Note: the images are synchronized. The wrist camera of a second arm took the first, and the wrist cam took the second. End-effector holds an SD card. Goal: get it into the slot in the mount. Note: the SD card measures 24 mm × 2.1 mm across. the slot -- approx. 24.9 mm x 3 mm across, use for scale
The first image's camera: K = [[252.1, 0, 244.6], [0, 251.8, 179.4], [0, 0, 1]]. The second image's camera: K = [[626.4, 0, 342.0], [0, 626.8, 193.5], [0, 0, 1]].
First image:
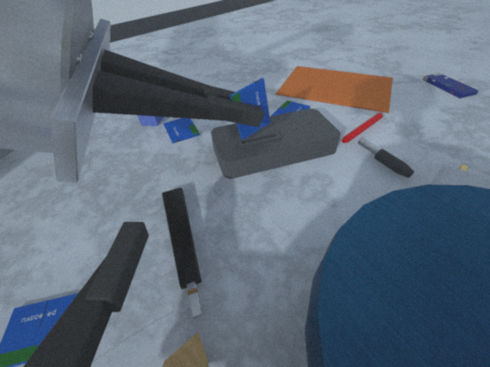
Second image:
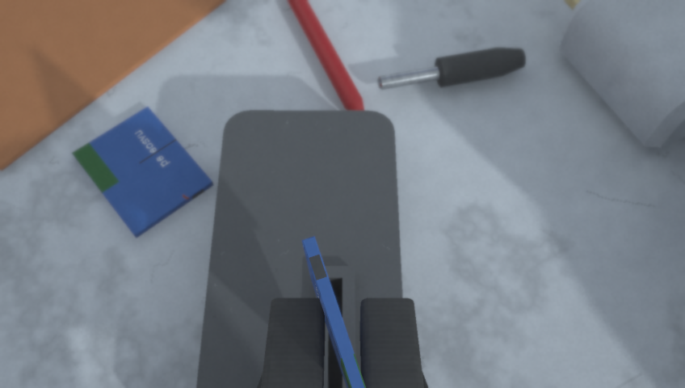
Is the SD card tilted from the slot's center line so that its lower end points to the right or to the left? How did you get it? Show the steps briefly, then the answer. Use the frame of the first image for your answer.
Lower end at [256, 130]
30 mm back along its center line: [247, 89]
If it were straight, that would be at [255, 87]
The difference has a component of 7.6 px to the left
At about 1.69 px/mm, that's 7.6 / 1.69 = 4.5 mm
Its top leans asin(4.5 / 30) = 9° that way, so its lower end points to the right
Final answer: Right
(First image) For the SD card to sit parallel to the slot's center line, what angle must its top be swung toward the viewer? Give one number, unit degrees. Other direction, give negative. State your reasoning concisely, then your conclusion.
Lower end at [256, 130]
30 mm back along its center line: [247, 89]
If it were straight, that would be at [255, 87]
The difference has a component of 1.0 px toward the viewer
At about 0.75 px/mm, that's 1.0 / 0.75 = 1.3 mm
Its top leans asin(1.3 / 30) = 2° that way, so its lower end points away from the viewer
Final answer: -2
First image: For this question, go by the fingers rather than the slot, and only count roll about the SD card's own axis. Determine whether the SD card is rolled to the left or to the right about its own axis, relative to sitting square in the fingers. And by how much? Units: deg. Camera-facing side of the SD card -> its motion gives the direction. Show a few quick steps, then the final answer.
Across its lower end, its midline runs from [241, 139] to [269, 122]
Square in the fingers, that would run from [239, 136] to [272, 125]
So it's rolled about 19° to the right
Final answer: 19 deg right
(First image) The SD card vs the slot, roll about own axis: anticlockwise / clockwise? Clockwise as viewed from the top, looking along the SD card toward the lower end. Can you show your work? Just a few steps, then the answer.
Across its lower end, its midline runs from [241, 139] to [269, 122]
Matched to the slot, that would run from [239, 136] to [272, 125]
So it's rolled about 19° anticlockwise
Final answer: Anticlockwise
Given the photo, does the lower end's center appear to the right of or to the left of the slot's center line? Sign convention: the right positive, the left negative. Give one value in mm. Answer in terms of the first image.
-2.1
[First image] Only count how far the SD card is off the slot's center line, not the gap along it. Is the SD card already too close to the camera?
Yes
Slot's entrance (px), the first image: [259, 138]
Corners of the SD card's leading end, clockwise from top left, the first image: [241, 138], [268, 121], [270, 123], [242, 140]
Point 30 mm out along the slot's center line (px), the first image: [258, 98]
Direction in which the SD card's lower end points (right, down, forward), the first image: [0.19, 0.67, 0.72]
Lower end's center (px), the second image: [335, 335]
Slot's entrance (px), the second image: [335, 334]
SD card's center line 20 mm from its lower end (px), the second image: [333, 322]
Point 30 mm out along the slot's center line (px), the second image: [334, 285]
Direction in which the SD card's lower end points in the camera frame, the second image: [0.00, 0.32, 0.95]
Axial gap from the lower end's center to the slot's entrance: 6.9 mm
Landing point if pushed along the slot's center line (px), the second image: [335, 344]
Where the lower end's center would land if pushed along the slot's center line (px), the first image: [256, 139]
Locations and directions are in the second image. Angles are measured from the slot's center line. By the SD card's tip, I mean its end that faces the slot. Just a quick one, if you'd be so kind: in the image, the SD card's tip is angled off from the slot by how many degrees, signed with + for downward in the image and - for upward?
-9°
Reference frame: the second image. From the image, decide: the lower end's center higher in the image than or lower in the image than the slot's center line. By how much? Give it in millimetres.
2.2 mm lower
